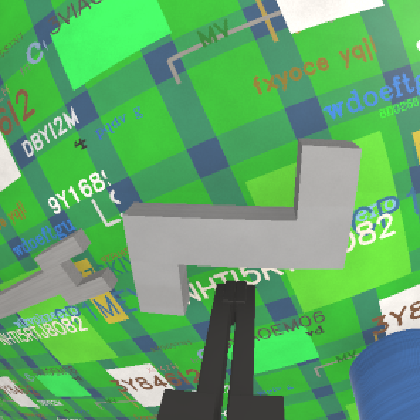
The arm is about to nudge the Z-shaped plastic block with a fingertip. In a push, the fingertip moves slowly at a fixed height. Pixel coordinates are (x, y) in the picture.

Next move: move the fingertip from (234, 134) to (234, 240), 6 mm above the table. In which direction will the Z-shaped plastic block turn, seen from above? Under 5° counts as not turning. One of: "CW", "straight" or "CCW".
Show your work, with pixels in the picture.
In the picture, it goes mostly down.
The center of mass is at (235, 236).
The push's line passes through the center of mass.
Pushing down, through the center of mass, slides it with almost no turn.
Answer: straight
